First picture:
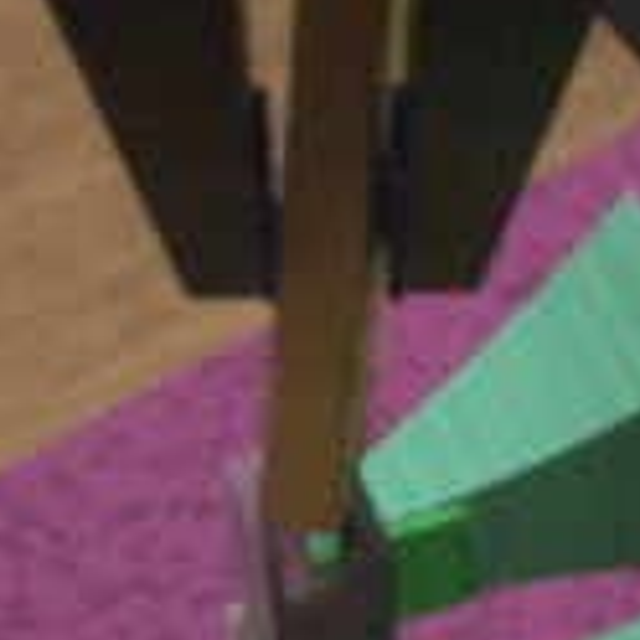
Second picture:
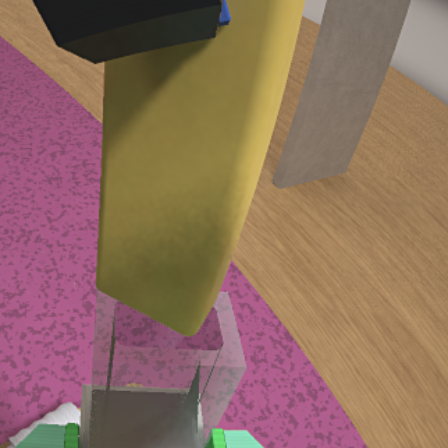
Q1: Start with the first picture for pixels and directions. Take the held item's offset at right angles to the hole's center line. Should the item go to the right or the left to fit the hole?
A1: It should go to the left.
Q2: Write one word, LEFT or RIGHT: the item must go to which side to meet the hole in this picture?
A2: LEFT
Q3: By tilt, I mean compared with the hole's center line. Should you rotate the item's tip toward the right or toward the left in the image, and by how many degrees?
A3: Toward the right, 6°
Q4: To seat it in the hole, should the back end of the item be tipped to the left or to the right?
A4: left
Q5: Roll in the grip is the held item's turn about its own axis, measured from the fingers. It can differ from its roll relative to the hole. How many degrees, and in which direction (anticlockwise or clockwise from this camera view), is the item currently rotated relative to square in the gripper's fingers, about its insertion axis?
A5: 16°, clockwise
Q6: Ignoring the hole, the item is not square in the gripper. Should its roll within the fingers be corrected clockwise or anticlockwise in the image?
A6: Anticlockwise
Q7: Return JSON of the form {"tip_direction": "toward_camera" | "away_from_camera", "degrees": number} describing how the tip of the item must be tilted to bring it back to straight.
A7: {"tip_direction": "away_from_camera", "degrees": 2}
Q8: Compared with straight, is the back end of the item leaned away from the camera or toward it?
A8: Away from the camera
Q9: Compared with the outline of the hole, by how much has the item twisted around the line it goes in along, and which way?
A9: Clockwise, 31°.
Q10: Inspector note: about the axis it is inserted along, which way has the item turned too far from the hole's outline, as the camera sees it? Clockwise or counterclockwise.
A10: clockwise
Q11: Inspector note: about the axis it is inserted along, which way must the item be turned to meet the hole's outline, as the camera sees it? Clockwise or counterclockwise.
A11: counterclockwise
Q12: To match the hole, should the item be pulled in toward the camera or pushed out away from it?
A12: Pushed out
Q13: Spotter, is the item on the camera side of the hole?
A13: Yes
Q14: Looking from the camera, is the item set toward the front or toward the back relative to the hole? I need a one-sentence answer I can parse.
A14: It is set toward the front.
